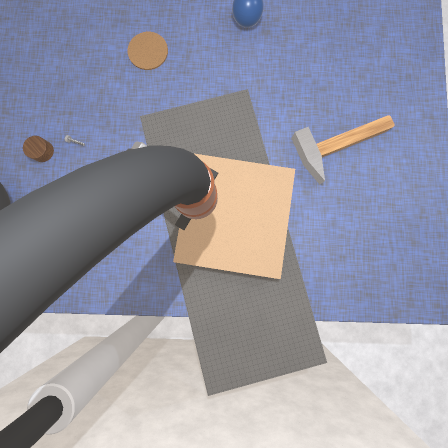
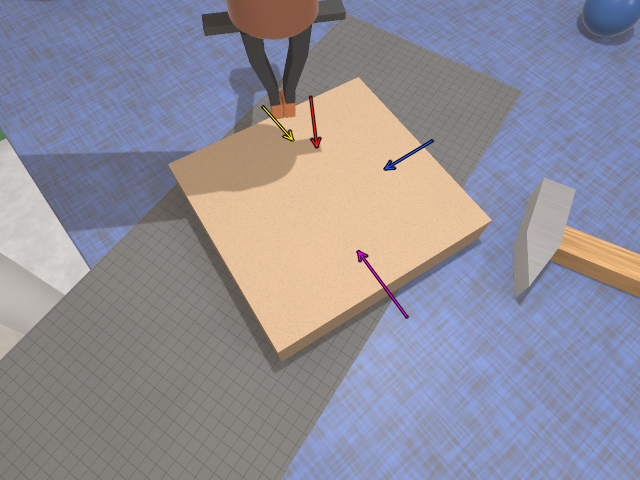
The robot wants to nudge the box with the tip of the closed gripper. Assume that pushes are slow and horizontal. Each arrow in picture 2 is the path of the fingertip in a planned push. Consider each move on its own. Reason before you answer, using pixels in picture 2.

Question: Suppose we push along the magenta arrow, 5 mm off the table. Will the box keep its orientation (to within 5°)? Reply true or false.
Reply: Center of mass: [324, 201]
Path: [406, 316] to [358, 251]
Looking along the push, its line passes 2 mm right of the center of mass.
That leaves almost no lever to turn it.
Answer: true

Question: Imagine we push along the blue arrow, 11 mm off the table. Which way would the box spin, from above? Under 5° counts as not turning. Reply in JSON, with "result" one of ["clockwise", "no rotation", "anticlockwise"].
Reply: Center of mass: [324, 201]
Path: [432, 140] to [385, 168]
The line of the push goes through the center of mass.
That leaves almost no lever to turn it.
Answer: {"result": "no rotation"}
